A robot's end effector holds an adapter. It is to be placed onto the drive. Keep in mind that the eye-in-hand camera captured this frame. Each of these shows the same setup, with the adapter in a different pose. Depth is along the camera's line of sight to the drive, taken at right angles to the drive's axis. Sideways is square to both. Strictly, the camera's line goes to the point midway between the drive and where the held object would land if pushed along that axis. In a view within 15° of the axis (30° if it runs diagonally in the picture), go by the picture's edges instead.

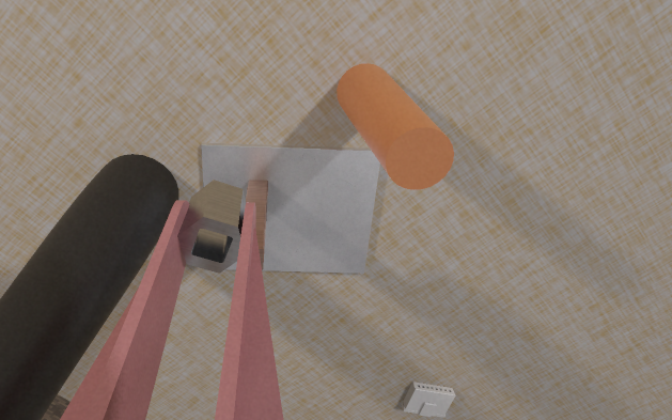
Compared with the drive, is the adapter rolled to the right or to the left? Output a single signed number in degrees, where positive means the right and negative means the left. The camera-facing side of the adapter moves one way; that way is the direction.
+19
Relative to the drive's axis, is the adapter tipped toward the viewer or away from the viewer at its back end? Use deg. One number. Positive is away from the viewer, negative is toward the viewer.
+1
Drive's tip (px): (250, 259)

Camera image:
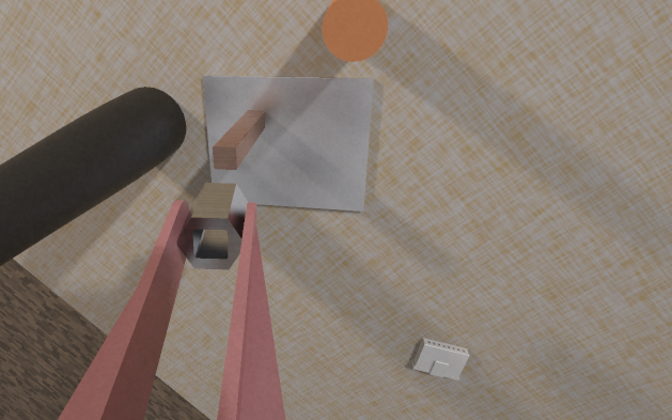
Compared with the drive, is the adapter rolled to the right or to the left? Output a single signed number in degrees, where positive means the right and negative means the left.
+2
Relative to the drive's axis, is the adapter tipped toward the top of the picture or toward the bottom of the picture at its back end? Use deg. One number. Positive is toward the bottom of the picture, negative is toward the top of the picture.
+1
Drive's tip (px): (224, 158)

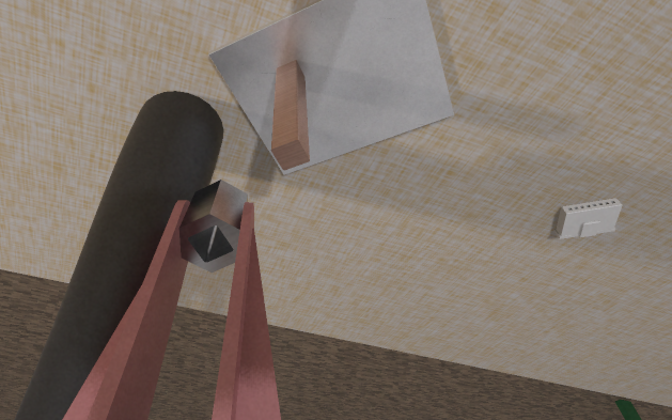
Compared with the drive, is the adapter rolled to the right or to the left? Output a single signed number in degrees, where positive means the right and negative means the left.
-2
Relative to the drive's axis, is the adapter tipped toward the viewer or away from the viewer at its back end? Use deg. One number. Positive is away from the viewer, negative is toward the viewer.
-16
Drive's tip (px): (290, 155)

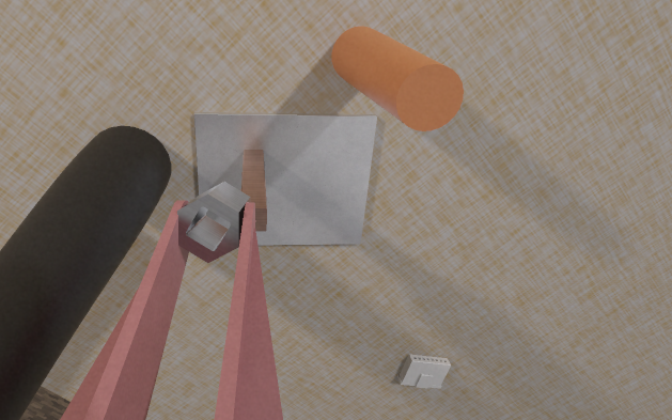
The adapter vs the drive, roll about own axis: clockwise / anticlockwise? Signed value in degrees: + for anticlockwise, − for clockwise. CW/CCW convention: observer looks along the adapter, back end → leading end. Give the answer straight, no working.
-29
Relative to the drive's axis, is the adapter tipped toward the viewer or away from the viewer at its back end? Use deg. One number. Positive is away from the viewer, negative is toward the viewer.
-16
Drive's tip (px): (253, 220)

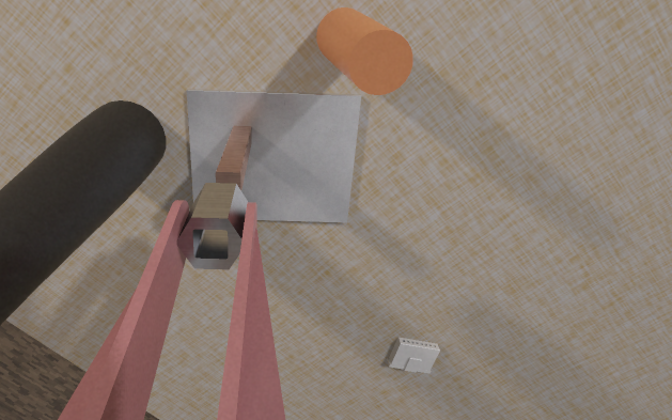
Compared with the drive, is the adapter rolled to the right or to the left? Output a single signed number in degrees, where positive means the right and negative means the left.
0
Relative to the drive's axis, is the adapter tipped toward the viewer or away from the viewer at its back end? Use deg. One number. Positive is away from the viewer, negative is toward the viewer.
0
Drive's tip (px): (228, 183)

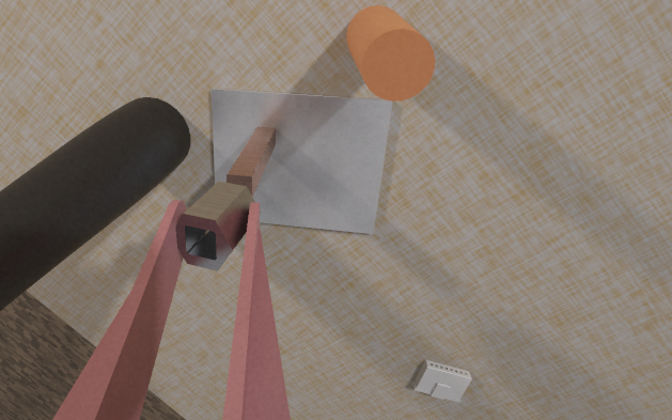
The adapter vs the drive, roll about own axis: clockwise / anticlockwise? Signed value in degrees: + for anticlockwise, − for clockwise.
0
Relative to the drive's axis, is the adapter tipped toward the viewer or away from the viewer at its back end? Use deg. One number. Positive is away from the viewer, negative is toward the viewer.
+5
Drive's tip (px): (239, 187)

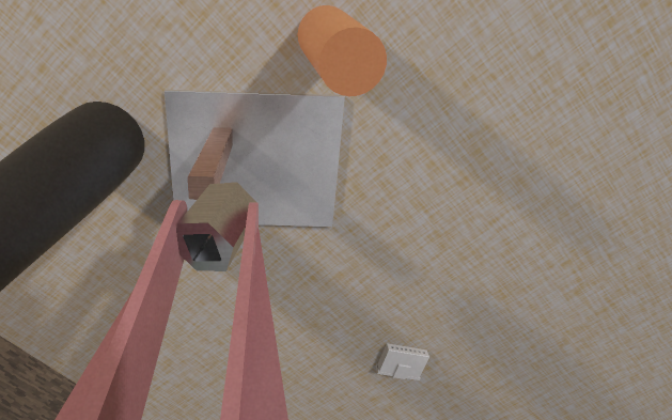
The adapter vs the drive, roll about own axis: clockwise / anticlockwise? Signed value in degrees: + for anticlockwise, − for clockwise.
+15
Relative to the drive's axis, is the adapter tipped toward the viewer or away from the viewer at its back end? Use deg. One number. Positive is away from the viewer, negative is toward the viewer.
+11
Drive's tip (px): (201, 188)

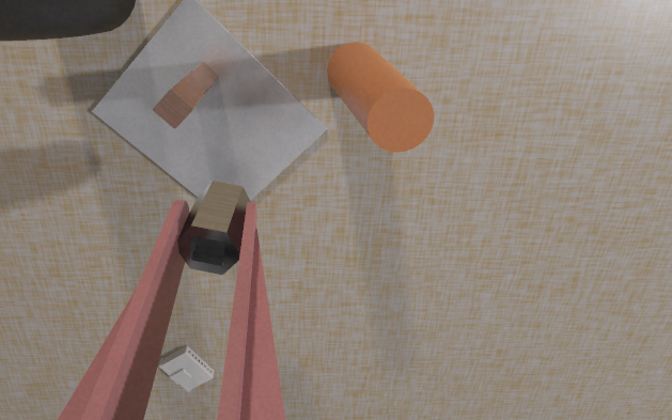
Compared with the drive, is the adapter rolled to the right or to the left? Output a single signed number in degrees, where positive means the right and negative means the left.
-36
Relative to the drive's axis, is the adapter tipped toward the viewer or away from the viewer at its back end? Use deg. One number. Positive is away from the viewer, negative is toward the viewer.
+11
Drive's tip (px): (172, 109)
